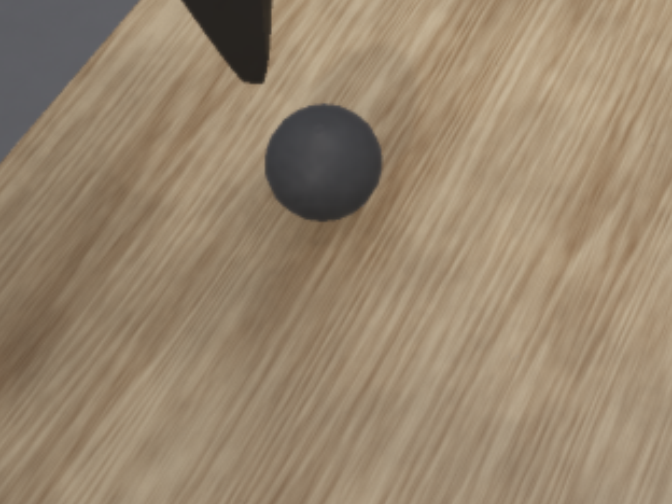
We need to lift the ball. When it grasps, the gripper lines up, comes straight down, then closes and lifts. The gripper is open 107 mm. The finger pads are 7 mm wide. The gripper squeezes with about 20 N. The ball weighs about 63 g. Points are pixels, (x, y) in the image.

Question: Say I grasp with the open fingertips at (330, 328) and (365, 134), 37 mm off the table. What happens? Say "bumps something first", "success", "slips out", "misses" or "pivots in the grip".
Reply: bumps something first
